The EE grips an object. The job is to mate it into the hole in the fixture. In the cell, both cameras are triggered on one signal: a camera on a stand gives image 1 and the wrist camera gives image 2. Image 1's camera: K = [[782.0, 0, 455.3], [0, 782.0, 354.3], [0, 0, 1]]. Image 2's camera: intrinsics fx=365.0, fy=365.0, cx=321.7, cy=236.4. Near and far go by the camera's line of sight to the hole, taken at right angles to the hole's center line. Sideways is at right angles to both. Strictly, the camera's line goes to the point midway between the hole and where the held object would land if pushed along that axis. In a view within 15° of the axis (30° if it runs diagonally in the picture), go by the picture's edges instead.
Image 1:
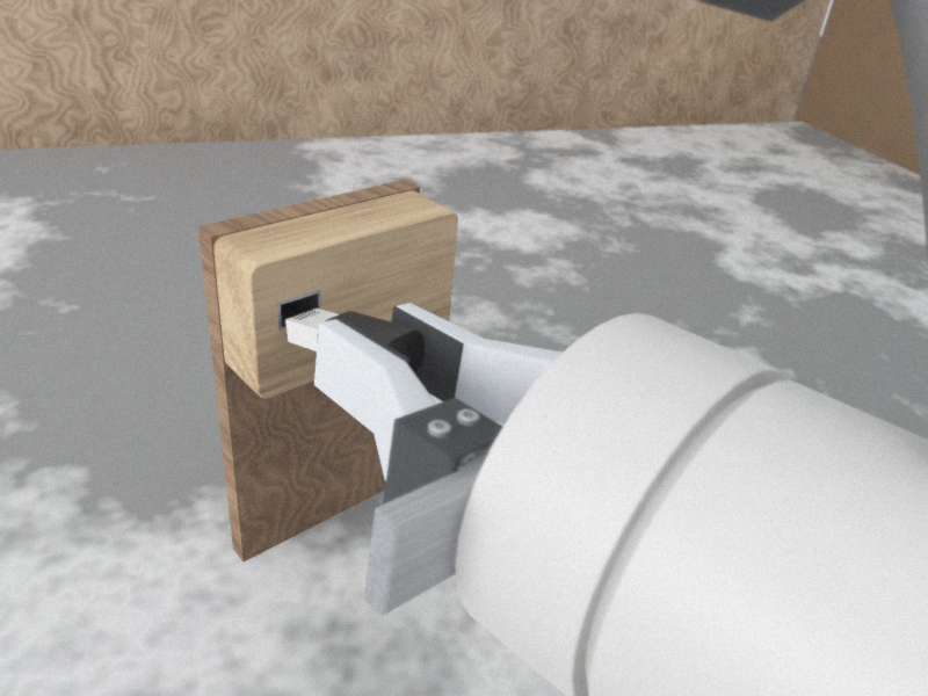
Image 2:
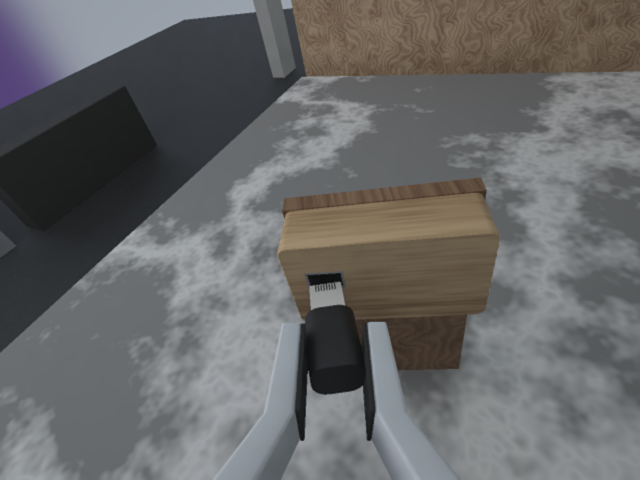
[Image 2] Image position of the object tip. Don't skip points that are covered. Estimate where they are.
(325, 290)

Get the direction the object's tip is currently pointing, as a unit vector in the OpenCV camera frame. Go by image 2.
[-0.08, -0.51, 0.86]

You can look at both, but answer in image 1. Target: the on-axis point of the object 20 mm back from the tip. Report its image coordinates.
(351, 339)

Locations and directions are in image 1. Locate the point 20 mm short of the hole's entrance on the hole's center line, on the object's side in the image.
(339, 341)

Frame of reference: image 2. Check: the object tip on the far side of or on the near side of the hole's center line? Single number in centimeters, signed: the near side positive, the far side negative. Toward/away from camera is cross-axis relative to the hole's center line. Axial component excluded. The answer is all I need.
-0.38

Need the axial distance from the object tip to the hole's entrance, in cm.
0.17

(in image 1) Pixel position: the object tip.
(302, 324)

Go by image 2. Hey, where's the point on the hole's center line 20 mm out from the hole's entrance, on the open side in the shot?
(321, 327)

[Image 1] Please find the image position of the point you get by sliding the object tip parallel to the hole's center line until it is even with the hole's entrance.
(299, 321)

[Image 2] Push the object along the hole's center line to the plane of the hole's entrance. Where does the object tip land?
(326, 286)

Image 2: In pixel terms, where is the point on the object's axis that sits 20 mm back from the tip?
(331, 329)

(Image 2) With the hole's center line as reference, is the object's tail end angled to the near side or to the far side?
near side

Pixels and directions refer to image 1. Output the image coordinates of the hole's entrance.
(300, 310)

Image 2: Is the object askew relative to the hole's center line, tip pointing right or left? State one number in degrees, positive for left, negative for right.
8

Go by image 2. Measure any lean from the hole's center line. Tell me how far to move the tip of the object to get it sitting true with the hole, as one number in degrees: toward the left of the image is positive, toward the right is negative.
-8°

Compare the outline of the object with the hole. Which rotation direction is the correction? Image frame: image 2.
Counterclockwise

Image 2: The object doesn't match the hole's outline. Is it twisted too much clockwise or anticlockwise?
clockwise

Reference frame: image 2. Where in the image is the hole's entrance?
(325, 280)
